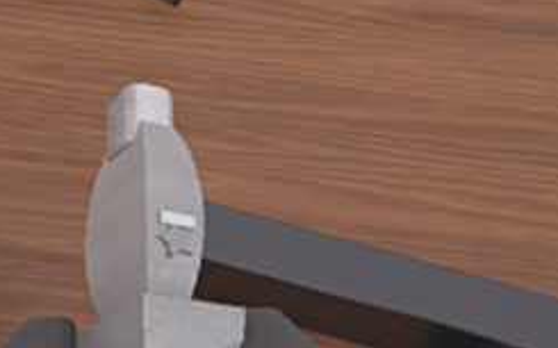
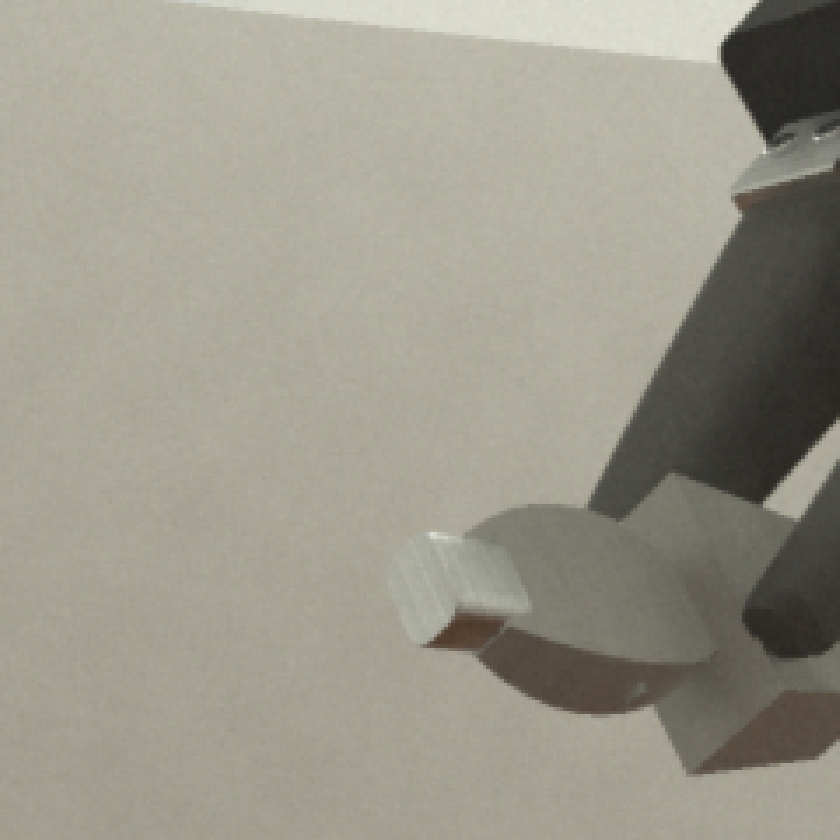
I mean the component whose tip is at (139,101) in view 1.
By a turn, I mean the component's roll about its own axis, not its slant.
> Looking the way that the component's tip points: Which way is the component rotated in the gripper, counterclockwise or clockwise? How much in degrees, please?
31° clockwise
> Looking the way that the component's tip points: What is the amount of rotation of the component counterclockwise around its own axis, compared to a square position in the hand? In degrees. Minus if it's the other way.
-31
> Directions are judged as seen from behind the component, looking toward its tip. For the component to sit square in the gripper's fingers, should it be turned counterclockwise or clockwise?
counterclockwise
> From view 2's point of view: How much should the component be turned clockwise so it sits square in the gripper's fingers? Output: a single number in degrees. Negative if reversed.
+31
